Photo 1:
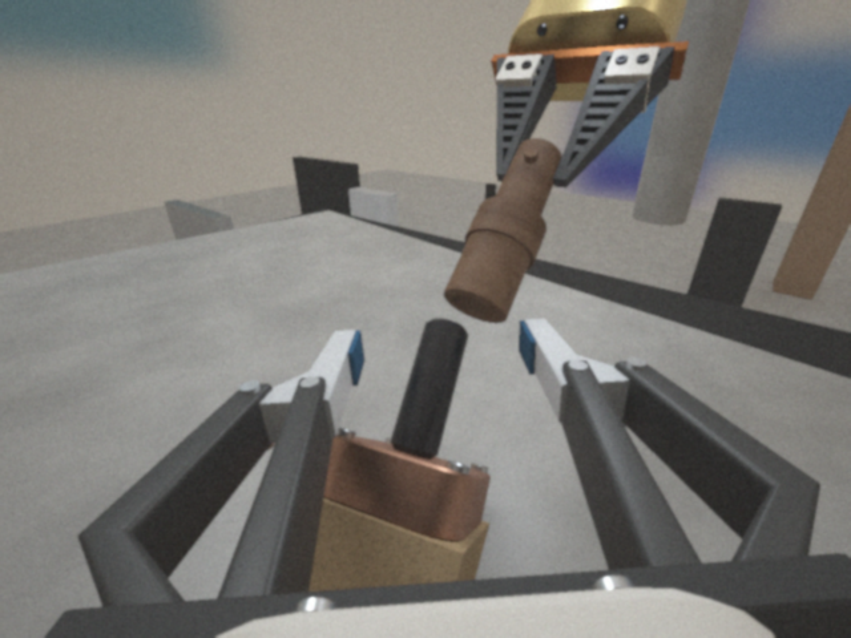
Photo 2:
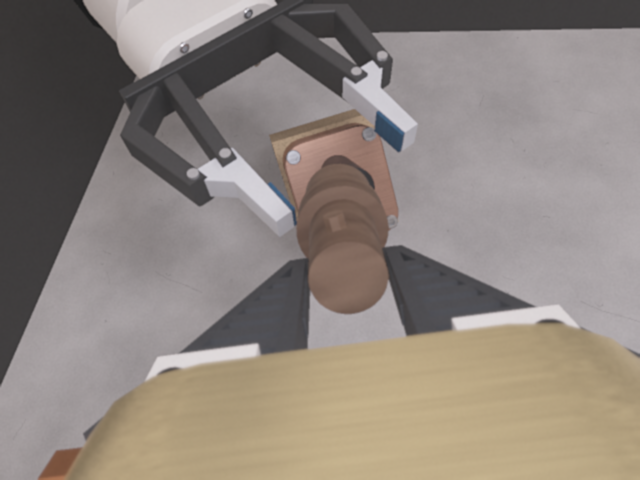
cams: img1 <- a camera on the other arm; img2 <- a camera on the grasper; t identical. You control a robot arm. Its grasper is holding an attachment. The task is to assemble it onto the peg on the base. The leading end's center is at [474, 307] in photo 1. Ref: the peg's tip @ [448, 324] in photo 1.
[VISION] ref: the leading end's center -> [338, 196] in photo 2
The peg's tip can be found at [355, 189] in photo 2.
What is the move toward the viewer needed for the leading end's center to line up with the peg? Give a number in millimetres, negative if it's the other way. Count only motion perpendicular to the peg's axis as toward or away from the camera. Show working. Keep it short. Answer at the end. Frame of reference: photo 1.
Photo 1: leading end at [474, 307], peg at [448, 324]
Photo 2: leading end at [338, 196], peg at [355, 189]
Let g be the gap along the axis, d the offset away from photo 1's camera, and s the offset to the right in photo 1
s ≈ 7.4 mm
In photo 1 it looks 8.5 mm out along the axis: 0.96 g - 0.28 d + 0.01 s = 8.5
In photo 2 it looks -2.9 mm out along the axis: 0.27 g + 0.93 d - 0.25 s = -2.9
Solving: g = 7.8 mm, d = -3.4 mm
Answer: -3.4
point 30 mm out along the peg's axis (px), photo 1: [468, 253]
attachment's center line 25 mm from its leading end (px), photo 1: [498, 250]
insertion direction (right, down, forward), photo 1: [-0.26, 0.91, -0.33]
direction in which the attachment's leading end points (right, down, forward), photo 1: [-0.40, 0.86, -0.31]
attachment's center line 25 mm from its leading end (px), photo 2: [340, 216]
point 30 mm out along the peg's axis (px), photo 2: [372, 205]
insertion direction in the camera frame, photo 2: [-0.13, -0.28, 0.95]
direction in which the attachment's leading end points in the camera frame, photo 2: [0.00, -0.35, 0.94]
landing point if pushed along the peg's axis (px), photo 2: [334, 192]
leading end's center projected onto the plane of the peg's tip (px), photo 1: [469, 327]
